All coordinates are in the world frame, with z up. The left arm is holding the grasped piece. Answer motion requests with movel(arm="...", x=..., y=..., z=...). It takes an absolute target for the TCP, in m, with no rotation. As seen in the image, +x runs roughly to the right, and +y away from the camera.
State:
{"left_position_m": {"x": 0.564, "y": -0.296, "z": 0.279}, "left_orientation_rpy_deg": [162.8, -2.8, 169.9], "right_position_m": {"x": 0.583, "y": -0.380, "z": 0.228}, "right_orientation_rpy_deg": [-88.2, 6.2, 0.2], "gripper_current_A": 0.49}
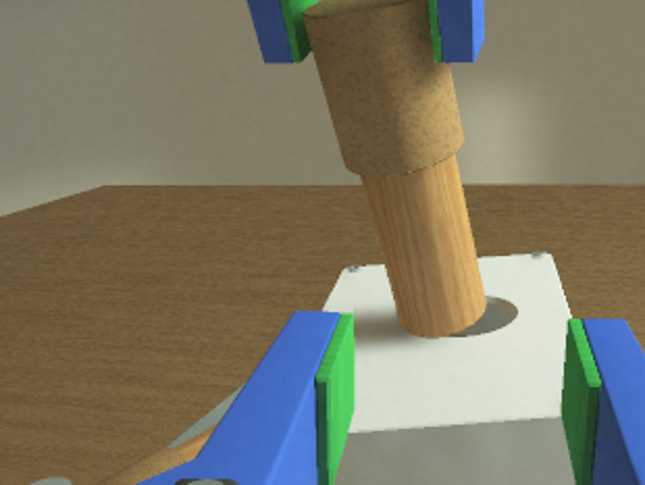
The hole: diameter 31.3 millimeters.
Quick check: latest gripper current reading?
0.49 A
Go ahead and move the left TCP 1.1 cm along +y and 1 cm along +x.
movel(arm="left", x=0.574, y=-0.285, z=0.279)
